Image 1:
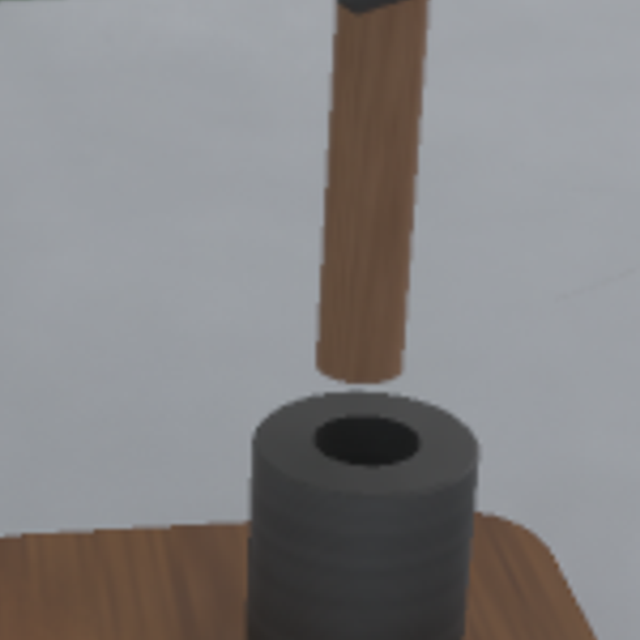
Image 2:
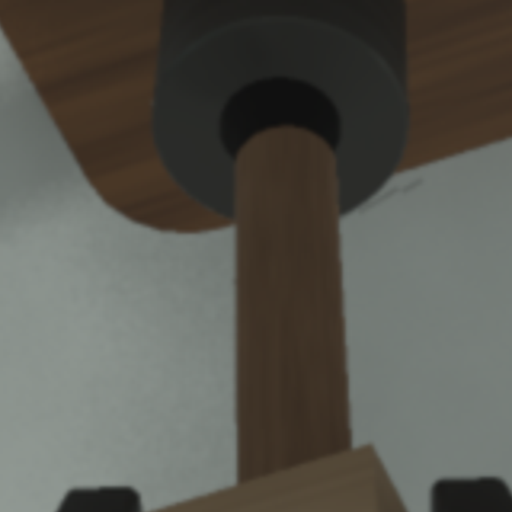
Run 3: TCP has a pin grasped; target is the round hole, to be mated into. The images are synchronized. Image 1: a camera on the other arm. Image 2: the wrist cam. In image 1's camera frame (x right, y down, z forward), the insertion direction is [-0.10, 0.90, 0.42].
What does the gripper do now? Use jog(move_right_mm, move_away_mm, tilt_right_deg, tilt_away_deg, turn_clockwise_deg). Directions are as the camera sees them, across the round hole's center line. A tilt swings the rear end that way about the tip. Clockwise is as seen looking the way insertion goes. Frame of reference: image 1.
jog(1.2, -0.9, 0, -2, 0)
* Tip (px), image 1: [359, 366]
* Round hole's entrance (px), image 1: [367, 440]
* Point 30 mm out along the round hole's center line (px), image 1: [384, 161]
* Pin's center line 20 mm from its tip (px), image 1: [371, 176]
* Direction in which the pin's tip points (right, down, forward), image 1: [-0.10, 0.92, 0.38]
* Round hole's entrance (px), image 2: [279, 128]
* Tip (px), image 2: [285, 168]
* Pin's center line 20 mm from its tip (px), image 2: [290, 316]
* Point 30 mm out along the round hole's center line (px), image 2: [271, 347]
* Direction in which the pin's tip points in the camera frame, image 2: [-0.01, -0.67, 0.74]
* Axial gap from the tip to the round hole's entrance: 7.8 mm
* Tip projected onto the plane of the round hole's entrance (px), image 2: [287, 116]
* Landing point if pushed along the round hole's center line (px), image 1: [355, 435]
